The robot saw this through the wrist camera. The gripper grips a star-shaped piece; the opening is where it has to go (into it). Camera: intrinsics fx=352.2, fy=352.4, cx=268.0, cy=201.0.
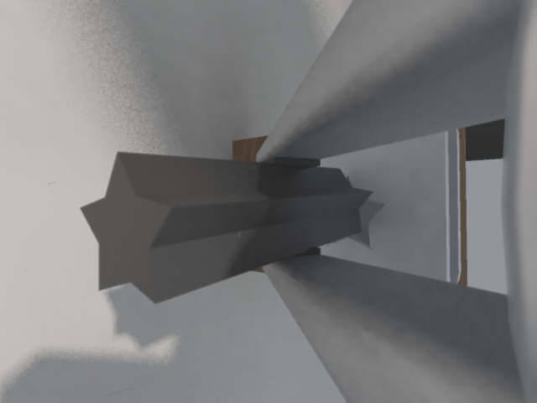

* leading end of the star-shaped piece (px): x=341, y=203
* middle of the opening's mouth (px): x=348, y=215
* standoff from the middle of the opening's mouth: 4.4 mm
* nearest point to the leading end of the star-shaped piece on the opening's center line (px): x=344, y=215
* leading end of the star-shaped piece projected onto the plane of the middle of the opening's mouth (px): x=345, y=203

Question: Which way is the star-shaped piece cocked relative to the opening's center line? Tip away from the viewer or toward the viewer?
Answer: away

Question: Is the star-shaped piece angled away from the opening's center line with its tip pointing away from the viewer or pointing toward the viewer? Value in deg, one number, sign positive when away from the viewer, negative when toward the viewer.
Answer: 2

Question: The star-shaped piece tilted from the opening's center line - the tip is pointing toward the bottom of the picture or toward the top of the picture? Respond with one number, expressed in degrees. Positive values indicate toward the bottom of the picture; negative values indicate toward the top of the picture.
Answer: -3

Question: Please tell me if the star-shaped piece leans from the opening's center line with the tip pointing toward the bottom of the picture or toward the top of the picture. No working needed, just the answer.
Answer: up

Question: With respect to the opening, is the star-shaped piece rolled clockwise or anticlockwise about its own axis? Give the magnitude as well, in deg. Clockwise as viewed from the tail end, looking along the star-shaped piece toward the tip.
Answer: 0 degrees

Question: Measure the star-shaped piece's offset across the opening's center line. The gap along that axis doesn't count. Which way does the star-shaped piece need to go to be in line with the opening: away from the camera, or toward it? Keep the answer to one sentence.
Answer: It needs to go toward the camera.
